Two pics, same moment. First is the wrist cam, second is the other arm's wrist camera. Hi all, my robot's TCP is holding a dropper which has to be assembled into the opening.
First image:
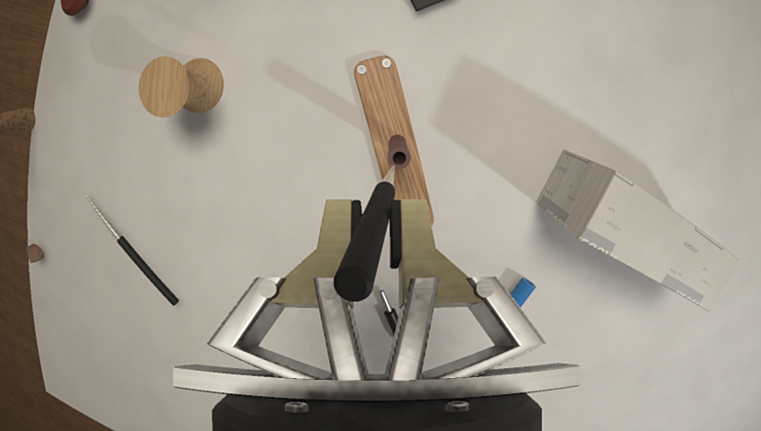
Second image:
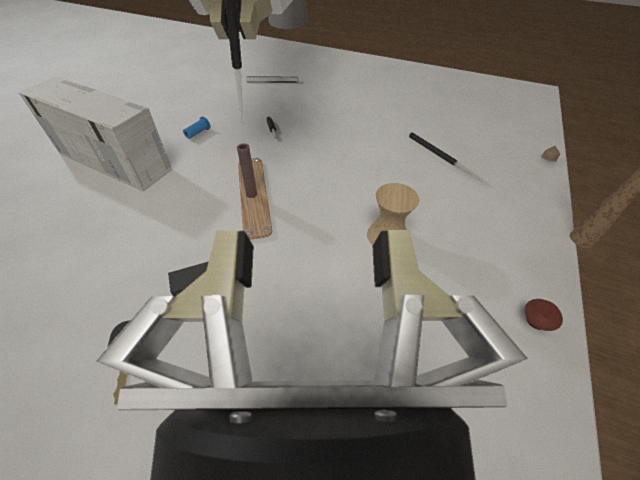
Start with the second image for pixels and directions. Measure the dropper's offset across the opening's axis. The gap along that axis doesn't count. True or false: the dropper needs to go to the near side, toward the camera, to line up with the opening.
False

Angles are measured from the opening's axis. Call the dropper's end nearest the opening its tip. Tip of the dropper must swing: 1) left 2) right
2

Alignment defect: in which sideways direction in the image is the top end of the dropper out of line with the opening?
Right

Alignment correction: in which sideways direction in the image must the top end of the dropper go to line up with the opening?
Left

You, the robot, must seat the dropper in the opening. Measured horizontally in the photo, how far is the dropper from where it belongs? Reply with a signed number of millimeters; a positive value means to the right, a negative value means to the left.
+3.0 mm

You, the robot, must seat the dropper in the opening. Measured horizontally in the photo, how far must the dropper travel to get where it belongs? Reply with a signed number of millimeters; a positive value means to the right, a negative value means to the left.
-3.0 mm
